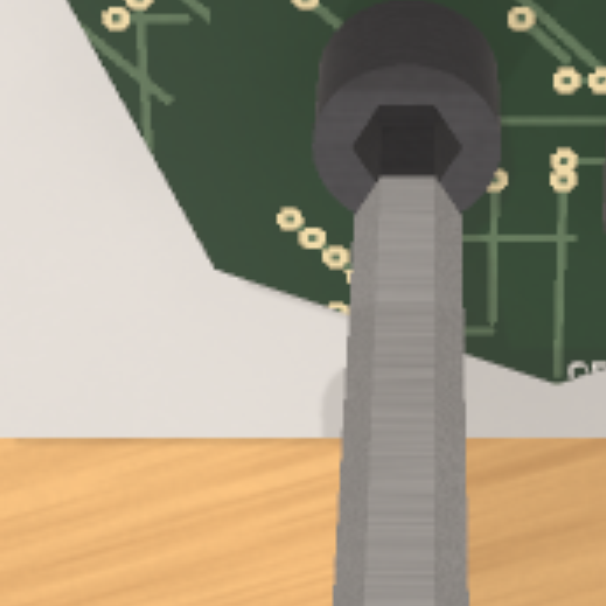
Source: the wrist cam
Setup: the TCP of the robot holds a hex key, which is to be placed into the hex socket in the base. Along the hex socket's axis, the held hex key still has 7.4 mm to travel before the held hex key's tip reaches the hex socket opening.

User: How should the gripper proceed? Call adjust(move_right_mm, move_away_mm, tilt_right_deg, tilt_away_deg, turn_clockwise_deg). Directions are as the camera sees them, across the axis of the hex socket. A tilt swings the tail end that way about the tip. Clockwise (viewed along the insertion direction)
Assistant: adjust(-0.1, 0.1, 0, 0, 0)
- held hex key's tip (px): [408, 212]
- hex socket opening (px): [406, 147]
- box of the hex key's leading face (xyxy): [357, 172, 458, 251]
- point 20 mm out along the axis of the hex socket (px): [403, 342]
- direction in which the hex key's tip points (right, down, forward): [0.00, -0.46, 0.89]
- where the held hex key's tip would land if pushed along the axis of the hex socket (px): [409, 146]
